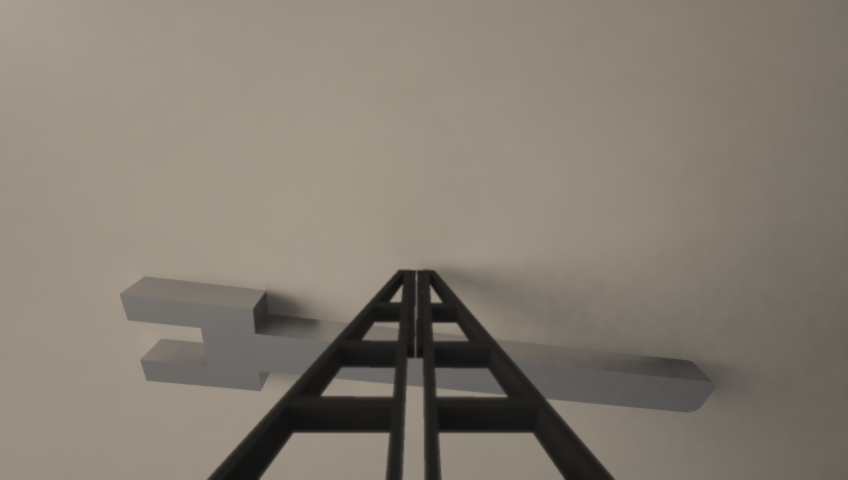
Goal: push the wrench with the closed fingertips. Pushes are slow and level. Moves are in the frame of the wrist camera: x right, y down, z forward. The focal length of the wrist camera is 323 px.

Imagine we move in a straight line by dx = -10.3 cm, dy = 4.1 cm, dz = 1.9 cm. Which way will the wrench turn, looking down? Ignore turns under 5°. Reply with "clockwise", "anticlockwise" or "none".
anticlockwise

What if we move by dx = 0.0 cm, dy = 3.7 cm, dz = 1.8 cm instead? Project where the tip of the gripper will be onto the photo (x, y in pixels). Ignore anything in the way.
(417, 365)
